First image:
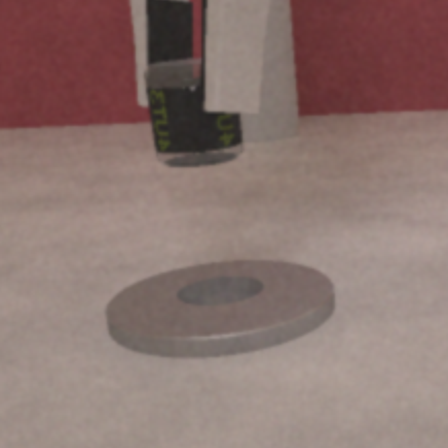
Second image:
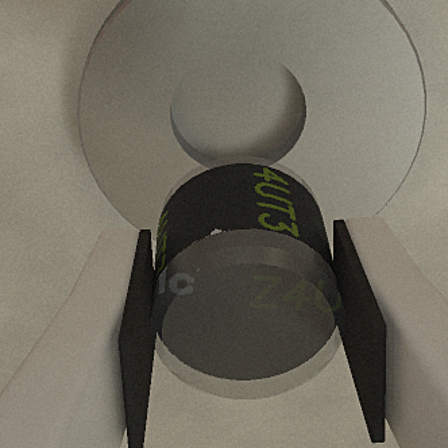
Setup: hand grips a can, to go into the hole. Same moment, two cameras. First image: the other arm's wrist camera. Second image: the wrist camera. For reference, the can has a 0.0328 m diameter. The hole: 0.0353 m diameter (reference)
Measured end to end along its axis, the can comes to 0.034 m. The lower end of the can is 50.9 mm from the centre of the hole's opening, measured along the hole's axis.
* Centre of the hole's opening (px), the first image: x=220, y=290
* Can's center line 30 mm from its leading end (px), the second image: x=247, y=319
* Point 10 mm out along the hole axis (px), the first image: x=217, y=266
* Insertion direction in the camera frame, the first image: [0.08, 0.89, 0.45]
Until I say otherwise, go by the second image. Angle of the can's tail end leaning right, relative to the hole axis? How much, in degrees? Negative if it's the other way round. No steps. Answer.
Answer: 0.0
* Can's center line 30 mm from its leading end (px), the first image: x=189, y=73
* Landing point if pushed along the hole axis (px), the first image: x=218, y=289
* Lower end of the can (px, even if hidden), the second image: x=239, y=222
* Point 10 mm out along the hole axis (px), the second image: x=239, y=131
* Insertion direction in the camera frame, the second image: [-0.03, -0.45, 0.89]
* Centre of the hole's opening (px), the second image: x=238, y=114
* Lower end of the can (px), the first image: x=201, y=159
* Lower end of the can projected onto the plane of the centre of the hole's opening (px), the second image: x=231, y=113
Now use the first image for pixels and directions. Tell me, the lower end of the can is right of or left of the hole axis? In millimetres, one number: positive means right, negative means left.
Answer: -0.9
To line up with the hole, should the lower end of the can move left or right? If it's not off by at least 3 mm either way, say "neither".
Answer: neither
